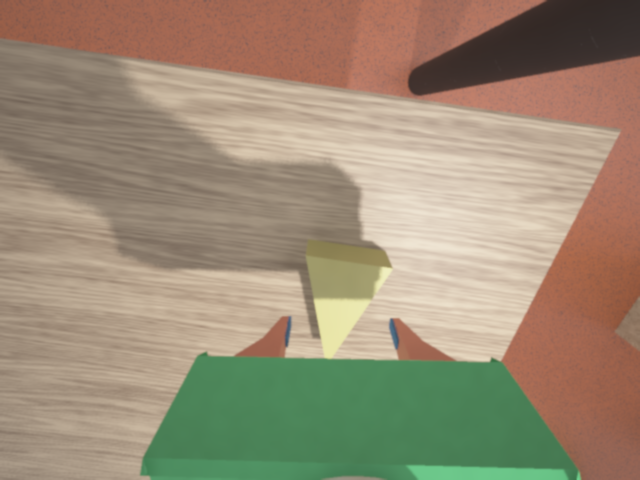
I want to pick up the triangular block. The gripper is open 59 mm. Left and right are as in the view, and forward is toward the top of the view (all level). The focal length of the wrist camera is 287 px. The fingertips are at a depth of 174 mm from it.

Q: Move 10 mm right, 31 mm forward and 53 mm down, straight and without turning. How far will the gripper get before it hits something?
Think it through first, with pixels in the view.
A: Path of the gripper's tip: (340, 321) to (352, 239)
Height above the table: 59 mm to 6 mm
After 37 mm, a finger hits the triangular block at (392, 268).
Answer: About 37 mm

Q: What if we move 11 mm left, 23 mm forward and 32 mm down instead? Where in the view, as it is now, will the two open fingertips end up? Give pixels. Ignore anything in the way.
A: (278, 261) and (366, 263)

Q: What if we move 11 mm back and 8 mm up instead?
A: (290, 344) and (390, 346)

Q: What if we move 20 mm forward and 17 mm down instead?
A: (293, 276) and (386, 278)

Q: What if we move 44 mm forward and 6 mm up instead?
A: (286, 260) and (399, 262)

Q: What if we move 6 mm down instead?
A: (291, 313) and (386, 315)

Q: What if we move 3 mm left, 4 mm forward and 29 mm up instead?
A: (278, 352) and (395, 354)

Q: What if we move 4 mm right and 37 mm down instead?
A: (302, 286) and (384, 288)
